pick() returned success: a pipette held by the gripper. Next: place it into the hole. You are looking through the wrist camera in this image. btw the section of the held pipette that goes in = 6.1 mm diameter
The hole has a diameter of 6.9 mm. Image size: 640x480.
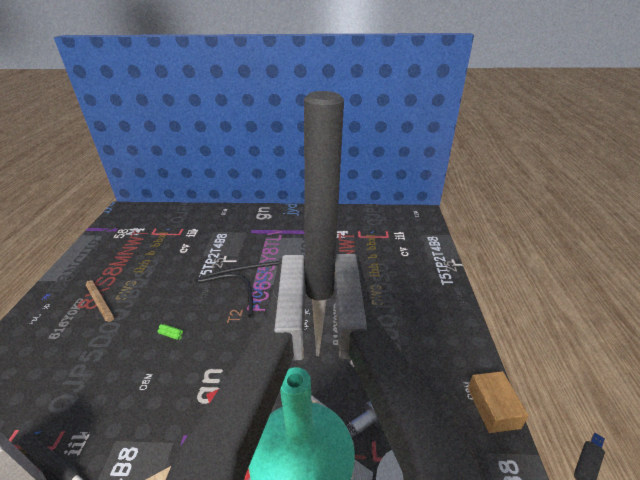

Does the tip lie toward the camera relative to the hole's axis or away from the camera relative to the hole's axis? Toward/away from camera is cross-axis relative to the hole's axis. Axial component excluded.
away
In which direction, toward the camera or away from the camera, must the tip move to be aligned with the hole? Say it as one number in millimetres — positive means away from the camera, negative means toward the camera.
-6.1
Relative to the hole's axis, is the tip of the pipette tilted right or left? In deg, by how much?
left, 2.0 deg
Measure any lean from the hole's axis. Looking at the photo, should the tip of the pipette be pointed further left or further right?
It should be pointed further right.
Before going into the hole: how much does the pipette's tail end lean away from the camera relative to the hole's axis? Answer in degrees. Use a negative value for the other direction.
0.5
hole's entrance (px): [294, 380]
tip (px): [317, 355]
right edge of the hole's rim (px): [302, 379]
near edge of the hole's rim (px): [295, 387]
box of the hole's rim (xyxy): [286, 373, 302, 387]
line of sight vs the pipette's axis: 37.4 deg
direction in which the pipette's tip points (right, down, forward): [-0.02, 0.81, 0.59]
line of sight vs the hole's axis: 33.7 deg
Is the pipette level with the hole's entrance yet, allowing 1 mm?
no
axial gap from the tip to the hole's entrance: 7.9 mm
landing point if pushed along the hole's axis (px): [318, 366]
